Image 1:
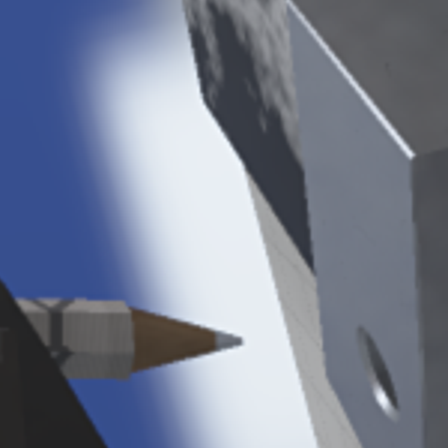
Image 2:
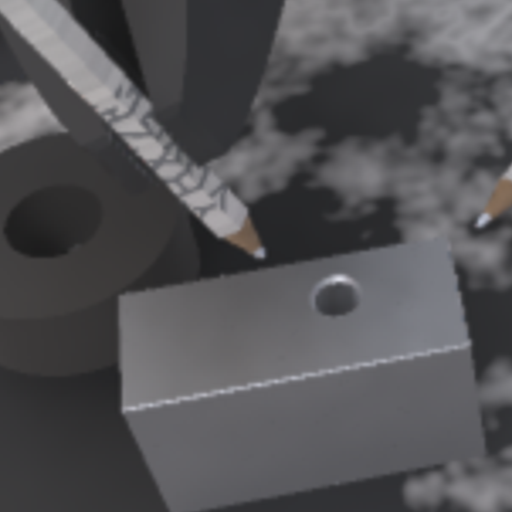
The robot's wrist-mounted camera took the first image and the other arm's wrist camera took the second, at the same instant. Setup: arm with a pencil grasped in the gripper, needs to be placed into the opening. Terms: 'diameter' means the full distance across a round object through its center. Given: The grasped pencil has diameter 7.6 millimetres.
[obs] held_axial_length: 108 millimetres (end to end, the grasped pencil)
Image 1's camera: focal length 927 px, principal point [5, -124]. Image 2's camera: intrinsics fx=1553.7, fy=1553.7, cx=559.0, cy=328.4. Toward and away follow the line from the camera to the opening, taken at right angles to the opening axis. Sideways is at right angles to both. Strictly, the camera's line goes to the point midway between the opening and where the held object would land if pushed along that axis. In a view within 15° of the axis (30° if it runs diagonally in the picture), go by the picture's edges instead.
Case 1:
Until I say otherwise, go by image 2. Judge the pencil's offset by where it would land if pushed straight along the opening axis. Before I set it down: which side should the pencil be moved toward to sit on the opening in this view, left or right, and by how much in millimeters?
Right, 11 millimeters

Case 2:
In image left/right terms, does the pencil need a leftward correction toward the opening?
No

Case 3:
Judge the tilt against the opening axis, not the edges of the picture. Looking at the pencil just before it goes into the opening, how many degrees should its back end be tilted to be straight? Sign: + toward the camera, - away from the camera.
-3°

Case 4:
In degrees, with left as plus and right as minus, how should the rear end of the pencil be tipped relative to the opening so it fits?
-18°

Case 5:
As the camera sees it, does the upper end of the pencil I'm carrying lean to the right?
No
